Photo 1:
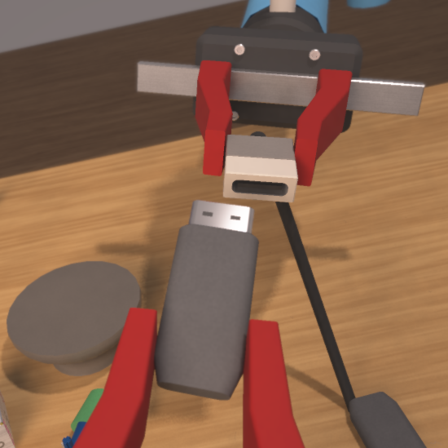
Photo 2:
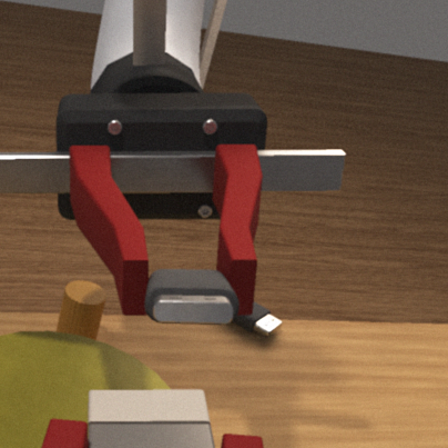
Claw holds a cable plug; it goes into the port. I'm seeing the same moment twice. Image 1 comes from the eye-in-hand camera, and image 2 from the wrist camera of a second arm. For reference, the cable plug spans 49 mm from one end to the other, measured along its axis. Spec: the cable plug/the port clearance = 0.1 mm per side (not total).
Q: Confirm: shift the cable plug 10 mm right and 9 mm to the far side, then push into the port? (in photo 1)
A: No. Tilt the cable plug's tail end 6.7° right and 21.1° to the near side, pivoting on its tip. Then make that move, and guide it straight in.
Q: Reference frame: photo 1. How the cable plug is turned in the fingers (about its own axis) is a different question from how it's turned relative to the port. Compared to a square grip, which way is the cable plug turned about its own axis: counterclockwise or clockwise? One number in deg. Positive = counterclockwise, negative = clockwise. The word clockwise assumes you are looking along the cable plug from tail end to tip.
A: 0.9
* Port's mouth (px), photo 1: (259, 187)
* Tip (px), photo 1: (223, 207)
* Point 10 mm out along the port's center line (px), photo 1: (260, 207)
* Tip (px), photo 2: (193, 312)
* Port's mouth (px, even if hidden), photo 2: (145, 409)
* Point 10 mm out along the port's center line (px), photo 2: (142, 378)
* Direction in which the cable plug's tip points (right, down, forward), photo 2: [-0.10, 0.13, -0.99]
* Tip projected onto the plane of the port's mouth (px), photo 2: (206, 374)
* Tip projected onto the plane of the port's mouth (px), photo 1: (225, 163)
